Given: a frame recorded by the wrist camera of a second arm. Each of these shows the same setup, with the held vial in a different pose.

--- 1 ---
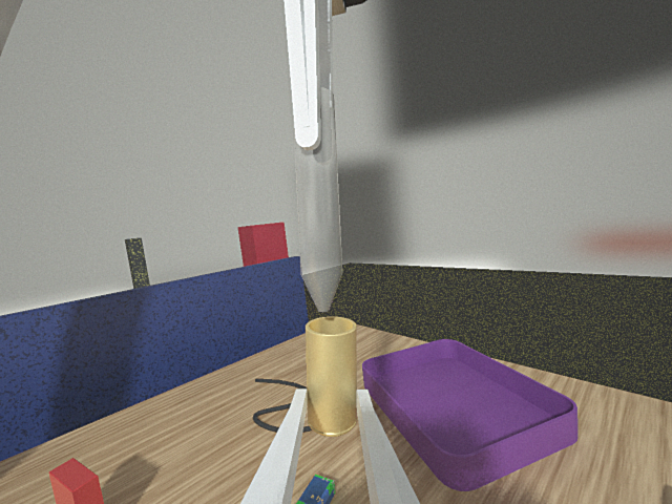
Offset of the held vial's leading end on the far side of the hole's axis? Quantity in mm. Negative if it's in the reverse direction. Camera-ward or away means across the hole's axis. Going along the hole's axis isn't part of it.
1

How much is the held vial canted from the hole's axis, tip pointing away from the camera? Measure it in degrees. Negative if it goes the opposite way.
-7

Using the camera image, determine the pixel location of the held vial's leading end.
(323, 311)

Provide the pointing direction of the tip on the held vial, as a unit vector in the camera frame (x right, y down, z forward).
[0.05, 1.00, 0.00]

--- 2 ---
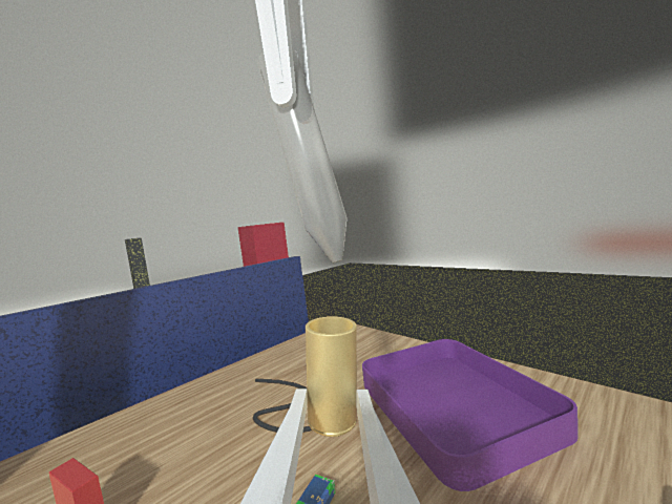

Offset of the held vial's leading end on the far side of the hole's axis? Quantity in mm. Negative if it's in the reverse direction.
-1

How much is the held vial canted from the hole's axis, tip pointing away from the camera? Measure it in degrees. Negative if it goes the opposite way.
-12

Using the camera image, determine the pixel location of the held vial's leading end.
(337, 261)

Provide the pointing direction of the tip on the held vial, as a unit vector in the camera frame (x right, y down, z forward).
[0.28, 0.96, -0.08]

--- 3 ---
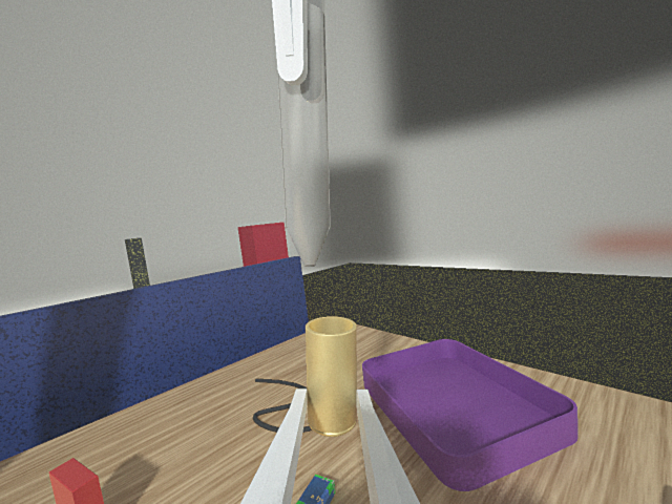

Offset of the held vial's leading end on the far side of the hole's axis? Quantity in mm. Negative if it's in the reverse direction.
-1

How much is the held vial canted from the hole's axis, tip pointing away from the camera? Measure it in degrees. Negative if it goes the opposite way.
3

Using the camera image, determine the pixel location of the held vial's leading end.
(309, 265)

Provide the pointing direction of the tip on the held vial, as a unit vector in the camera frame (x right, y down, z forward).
[0.02, 0.98, 0.18]

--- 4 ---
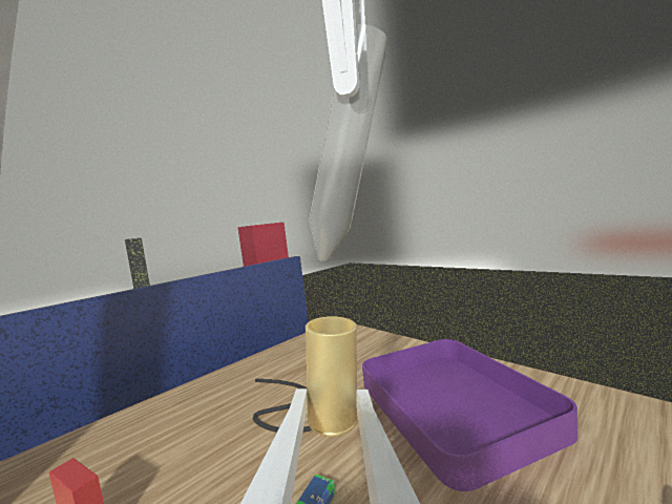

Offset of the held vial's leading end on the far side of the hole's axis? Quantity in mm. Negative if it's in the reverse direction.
5

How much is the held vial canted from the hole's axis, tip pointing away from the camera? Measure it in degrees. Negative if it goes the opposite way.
-1

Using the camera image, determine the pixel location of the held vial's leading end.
(322, 260)

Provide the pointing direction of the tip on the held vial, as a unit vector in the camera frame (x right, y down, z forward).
[-0.19, 0.98, 0.10]

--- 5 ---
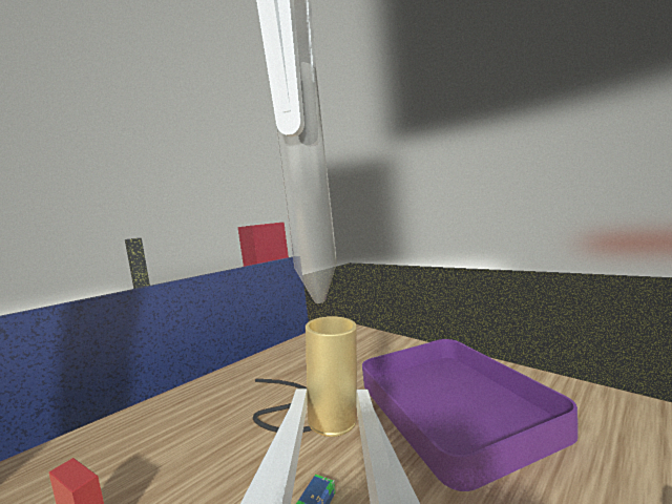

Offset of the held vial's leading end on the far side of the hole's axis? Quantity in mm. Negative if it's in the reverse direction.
1

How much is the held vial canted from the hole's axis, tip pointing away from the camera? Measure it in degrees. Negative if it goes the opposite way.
1

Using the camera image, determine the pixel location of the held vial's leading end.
(319, 301)

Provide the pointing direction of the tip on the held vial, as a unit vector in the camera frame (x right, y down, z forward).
[0.10, 0.98, 0.15]

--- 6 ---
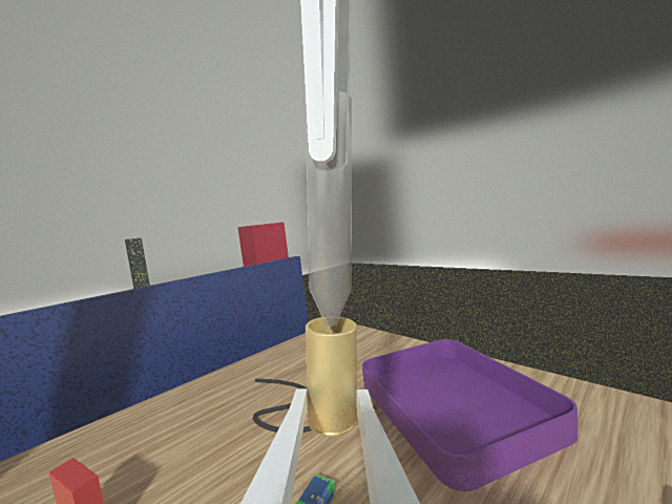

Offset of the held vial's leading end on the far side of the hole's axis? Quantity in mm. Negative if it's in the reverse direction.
0

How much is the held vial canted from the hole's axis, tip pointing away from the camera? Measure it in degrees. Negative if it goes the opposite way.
0

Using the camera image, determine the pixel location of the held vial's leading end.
(331, 324)

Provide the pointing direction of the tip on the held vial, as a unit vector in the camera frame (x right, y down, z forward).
[0.01, 0.99, 0.13]

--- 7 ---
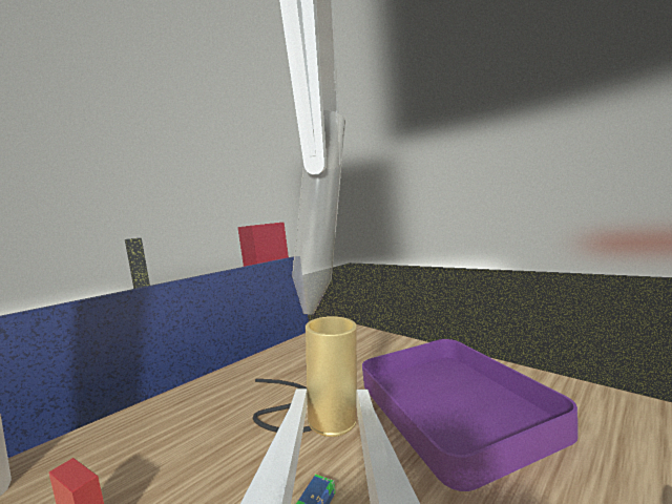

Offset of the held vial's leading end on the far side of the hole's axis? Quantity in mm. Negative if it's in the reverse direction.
8

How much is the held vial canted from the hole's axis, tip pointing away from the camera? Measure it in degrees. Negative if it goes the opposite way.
-13

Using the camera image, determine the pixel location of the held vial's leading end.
(308, 313)

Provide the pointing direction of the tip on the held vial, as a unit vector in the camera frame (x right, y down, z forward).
[-0.09, 0.99, -0.10]

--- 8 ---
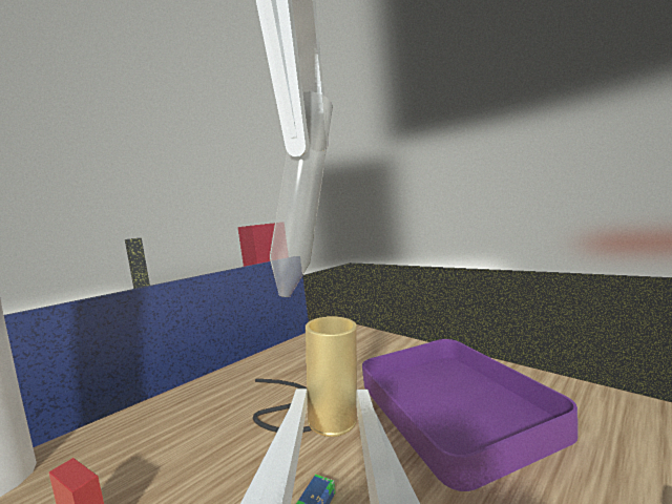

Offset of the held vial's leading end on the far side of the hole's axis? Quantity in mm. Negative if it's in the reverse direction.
6

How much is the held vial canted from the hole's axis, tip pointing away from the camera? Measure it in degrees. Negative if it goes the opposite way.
-14

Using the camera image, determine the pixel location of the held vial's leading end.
(284, 296)

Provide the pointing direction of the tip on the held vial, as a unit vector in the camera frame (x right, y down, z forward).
[-0.13, 0.98, -0.13]
